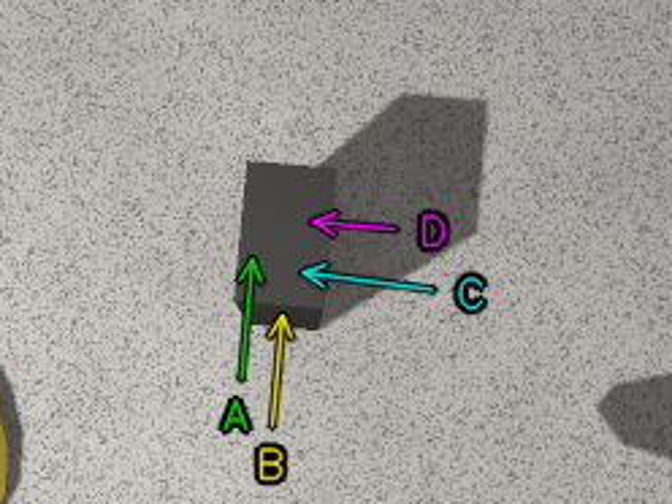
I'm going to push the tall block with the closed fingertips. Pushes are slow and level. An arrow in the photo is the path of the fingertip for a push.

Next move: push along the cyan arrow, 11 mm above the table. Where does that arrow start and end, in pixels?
From (433, 289) to (303, 272)

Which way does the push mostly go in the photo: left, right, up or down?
left

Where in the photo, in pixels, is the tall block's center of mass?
(286, 256)

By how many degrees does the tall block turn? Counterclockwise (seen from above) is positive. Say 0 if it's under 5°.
0
